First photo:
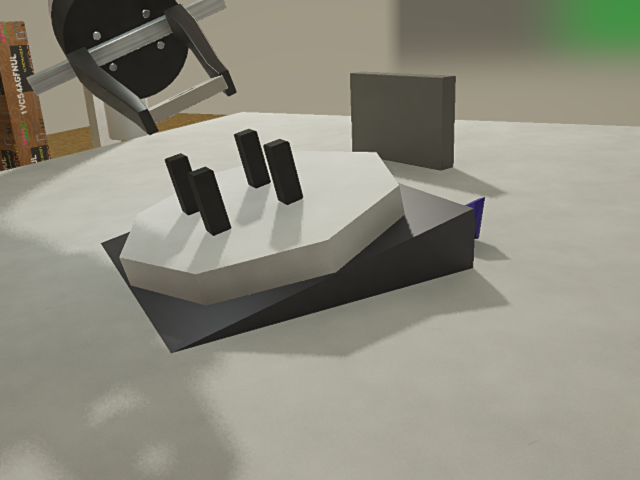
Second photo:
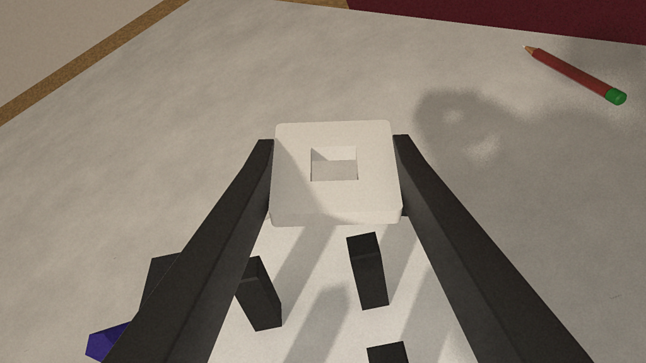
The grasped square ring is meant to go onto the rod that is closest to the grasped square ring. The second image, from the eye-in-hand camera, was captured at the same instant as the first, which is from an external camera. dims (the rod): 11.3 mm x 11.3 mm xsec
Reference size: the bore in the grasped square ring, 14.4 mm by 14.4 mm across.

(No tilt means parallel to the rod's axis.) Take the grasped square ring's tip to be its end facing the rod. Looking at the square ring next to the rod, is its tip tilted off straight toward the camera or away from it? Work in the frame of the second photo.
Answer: Its tip is tilted off away from the camera.
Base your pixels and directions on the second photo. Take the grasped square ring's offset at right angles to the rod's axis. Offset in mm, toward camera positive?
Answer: -1.2 mm
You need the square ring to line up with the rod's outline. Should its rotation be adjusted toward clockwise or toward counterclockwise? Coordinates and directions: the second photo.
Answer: It should be adjusted toward counterclockwise.
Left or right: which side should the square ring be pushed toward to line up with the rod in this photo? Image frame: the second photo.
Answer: right
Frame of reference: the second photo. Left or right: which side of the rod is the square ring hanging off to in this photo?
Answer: left
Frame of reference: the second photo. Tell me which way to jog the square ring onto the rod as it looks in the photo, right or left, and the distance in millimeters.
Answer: Right, 4.5 millimeters
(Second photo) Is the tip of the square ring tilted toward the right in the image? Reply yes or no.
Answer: no
